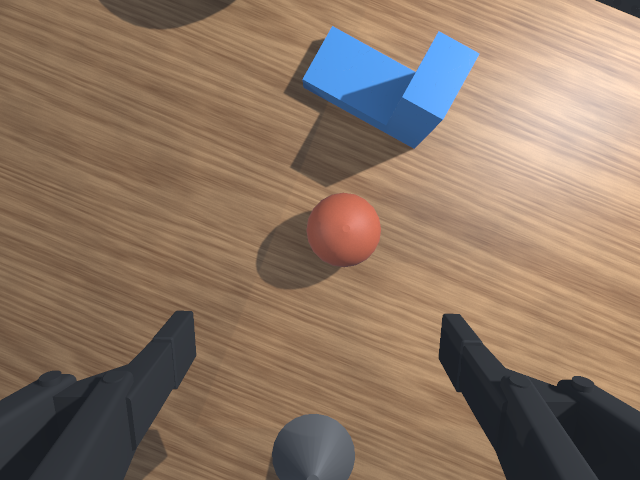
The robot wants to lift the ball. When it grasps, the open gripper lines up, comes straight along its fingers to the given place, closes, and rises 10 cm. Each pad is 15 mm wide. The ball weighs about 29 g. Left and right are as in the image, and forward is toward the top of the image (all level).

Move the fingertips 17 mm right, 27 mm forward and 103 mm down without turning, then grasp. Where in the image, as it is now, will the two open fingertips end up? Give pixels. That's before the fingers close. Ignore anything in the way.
(277, 251) and (416, 252)

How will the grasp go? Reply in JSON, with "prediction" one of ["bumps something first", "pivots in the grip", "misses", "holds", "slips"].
{"prediction": "holds"}
